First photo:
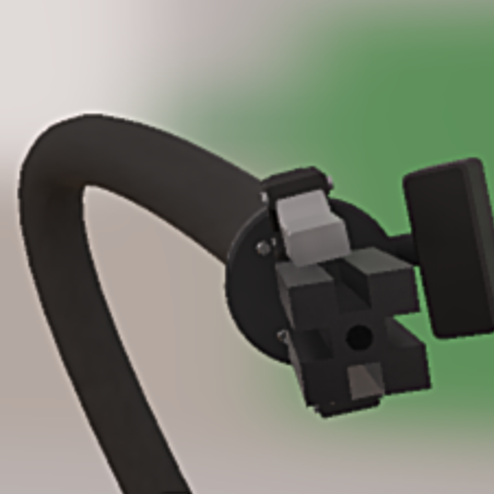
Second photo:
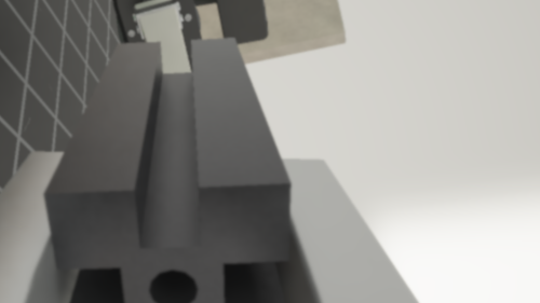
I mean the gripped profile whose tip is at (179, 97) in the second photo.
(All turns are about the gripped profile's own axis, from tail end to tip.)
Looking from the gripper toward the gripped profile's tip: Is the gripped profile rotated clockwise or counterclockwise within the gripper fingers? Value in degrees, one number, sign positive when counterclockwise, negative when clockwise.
5
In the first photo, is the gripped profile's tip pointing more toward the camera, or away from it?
toward
